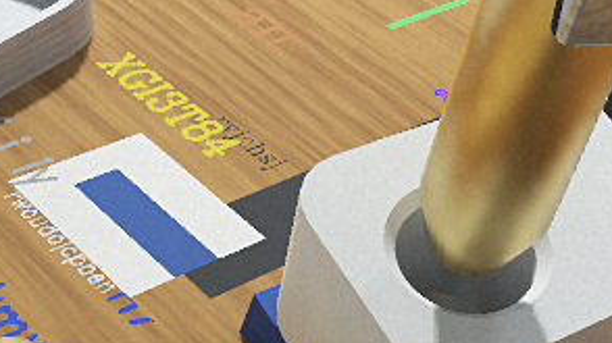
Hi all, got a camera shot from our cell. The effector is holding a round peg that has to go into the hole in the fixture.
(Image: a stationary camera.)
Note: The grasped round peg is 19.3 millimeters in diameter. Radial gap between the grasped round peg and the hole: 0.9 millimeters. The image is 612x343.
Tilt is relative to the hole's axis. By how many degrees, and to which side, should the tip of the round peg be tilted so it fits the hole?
1.5° to the right
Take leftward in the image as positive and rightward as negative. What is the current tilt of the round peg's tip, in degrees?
1.5°
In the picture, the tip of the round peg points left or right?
left
